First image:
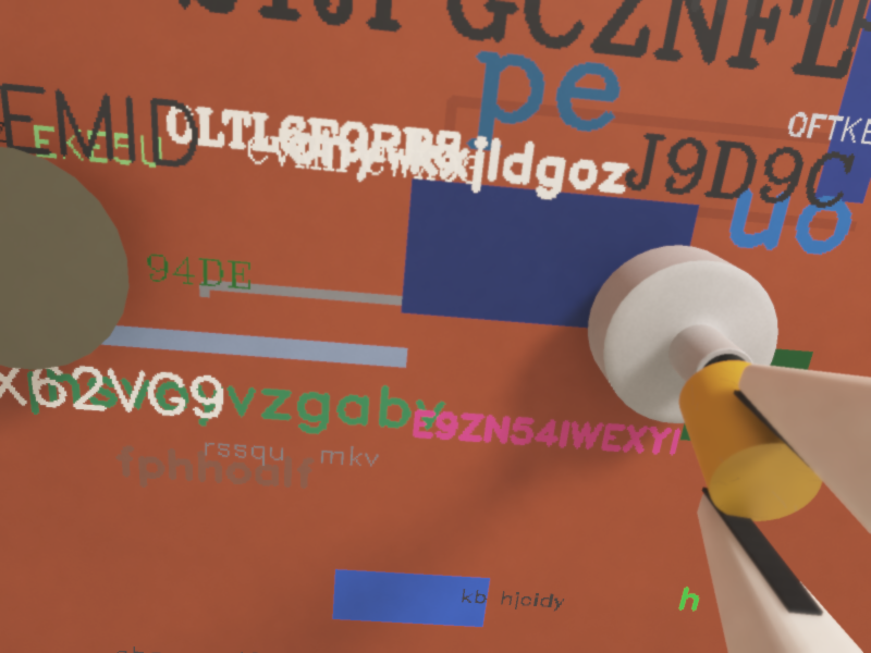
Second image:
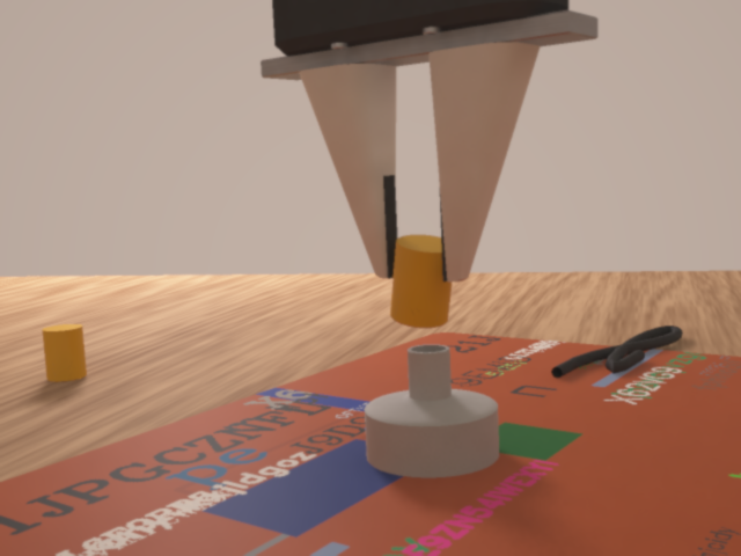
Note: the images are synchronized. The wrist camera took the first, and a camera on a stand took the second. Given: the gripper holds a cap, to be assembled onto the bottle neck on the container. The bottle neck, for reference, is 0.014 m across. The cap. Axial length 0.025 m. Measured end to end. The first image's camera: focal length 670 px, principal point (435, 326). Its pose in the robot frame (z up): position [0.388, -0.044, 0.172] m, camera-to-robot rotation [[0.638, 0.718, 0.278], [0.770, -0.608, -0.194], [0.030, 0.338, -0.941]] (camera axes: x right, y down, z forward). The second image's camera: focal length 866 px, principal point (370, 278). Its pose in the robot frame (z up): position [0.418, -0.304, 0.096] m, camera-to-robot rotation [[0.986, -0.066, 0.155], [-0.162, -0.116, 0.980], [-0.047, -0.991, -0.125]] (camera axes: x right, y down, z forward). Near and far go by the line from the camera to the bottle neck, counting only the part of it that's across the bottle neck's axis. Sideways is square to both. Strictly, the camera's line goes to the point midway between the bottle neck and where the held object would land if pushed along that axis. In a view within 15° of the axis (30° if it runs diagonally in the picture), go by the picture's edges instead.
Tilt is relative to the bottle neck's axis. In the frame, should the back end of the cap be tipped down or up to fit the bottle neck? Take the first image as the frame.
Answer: up
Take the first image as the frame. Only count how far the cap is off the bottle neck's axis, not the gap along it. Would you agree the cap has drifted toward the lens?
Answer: Yes
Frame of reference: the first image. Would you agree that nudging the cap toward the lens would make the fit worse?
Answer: Yes
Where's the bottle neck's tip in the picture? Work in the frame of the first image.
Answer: (724, 377)
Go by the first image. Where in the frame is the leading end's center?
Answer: (725, 396)
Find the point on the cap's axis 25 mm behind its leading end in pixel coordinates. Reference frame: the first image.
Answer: (764, 483)
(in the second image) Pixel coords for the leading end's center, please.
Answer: (418, 317)
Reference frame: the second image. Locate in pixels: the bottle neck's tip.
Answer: (428, 348)
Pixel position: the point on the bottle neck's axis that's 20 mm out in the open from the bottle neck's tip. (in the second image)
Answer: (426, 288)
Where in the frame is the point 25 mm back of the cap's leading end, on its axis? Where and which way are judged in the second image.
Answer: (426, 243)
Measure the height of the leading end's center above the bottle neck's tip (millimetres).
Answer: 11.3 mm
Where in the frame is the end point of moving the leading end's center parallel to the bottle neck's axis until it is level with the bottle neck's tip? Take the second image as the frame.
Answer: (420, 351)
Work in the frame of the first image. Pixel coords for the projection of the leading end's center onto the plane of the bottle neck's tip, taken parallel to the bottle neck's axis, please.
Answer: (703, 375)
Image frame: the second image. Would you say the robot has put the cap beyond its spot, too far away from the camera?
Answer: No
